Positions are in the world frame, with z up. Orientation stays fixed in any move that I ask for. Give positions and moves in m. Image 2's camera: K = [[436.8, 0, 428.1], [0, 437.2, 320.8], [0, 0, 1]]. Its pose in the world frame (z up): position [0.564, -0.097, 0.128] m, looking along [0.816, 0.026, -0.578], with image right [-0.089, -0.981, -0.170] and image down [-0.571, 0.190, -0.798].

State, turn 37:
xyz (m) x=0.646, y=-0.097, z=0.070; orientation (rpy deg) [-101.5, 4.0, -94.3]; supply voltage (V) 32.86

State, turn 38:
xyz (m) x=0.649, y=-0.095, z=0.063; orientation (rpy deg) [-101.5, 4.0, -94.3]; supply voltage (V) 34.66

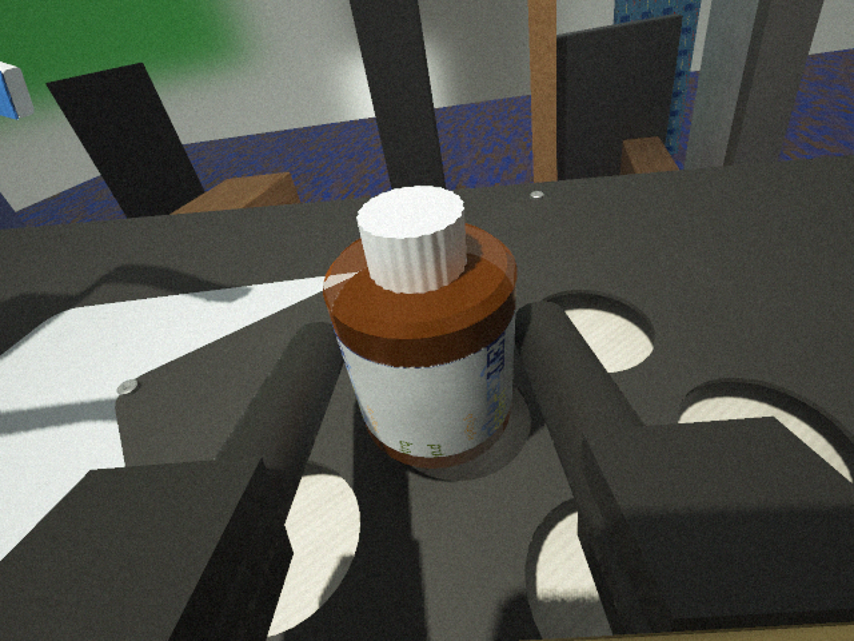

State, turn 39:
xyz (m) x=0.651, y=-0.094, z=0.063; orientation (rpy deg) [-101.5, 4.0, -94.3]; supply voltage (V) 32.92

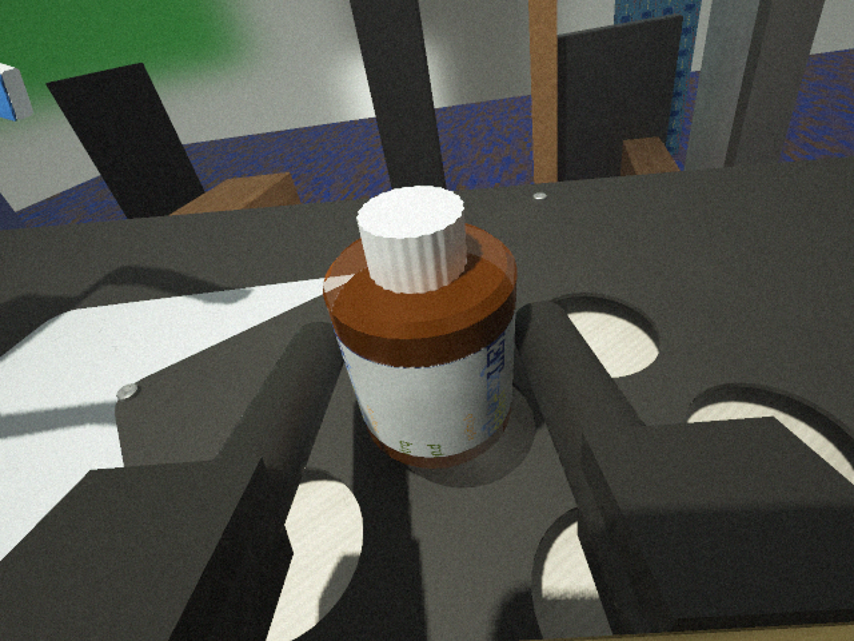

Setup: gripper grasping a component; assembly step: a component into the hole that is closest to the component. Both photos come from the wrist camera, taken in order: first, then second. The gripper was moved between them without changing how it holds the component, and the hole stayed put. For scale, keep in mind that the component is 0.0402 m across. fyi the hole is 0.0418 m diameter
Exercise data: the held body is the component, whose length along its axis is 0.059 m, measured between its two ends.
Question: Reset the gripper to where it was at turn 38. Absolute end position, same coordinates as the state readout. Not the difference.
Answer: x=0.649, y=-0.095, z=0.063
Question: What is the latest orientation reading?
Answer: [-101.5, 4.0, -94.3]
